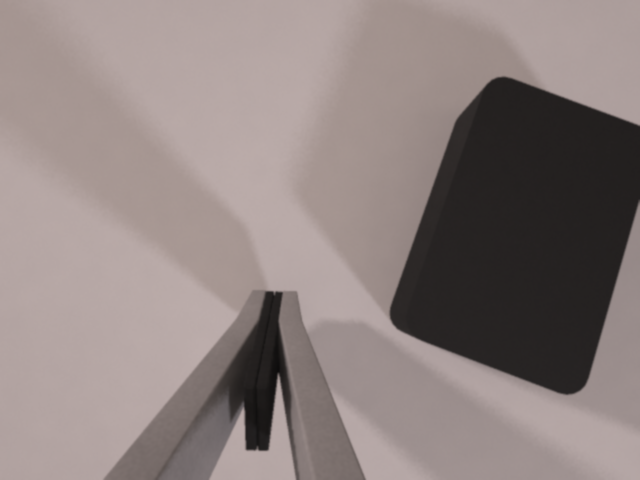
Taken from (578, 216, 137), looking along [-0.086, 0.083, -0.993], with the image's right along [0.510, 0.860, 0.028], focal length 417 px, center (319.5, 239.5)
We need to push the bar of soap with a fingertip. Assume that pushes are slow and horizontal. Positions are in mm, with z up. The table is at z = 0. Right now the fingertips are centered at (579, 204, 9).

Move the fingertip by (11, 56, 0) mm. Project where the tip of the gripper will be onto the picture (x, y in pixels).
(448, 253)

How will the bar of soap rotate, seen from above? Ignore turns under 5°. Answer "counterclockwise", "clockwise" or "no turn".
counterclockwise

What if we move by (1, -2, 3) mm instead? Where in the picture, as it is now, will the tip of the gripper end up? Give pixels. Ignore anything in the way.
(270, 321)

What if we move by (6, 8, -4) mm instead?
(307, 318)
